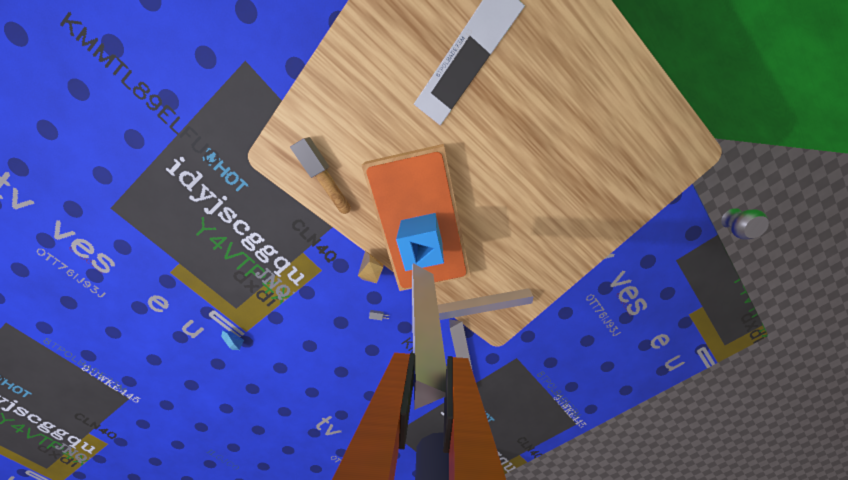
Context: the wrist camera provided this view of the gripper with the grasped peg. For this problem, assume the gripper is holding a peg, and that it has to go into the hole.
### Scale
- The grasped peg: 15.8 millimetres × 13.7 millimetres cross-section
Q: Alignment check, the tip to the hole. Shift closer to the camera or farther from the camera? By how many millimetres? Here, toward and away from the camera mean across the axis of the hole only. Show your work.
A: Tip at (419, 273), hole at (420, 251)
Gap along the axis ≈ 37.8 mm
Pushed straight in, it lands at (420, 250)
Its miss has a component of 1.1 px closer to the camera
Scale that way ≈ 1.21 px/mm
Offset = 1.1 / 1.21 = 0.9 mm
Answer: farther, 0.9 mm

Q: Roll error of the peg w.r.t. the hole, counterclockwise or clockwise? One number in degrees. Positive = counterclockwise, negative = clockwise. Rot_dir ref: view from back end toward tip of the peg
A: -16

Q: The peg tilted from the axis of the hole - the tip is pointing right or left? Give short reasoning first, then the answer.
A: Tip at (419, 273)
50 mm back along its center line: (422, 321)
If it were straight, that would be at (416, 319)
The difference has a component of 6.0 px right
At about 1.95 px/mm, that's 6.0 / 1.95 = 3.1 mm
Its back end leans asin(3.1 / 50) = 4° that way, so its tip points left
Answer: left

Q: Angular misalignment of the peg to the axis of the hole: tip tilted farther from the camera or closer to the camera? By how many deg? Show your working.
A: If it were straight, the peg would be seen about 28° from end-on
It's seen about 29° from end-on
Its back end leans 29 - 28 = 1° farther from the camera, so its tip points closer to the camera
Answer: closer, 1°

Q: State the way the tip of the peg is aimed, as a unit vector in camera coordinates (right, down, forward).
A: [-0.08, -0.41, 0.91]

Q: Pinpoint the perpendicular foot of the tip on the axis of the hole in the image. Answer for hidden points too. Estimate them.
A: (418, 275)
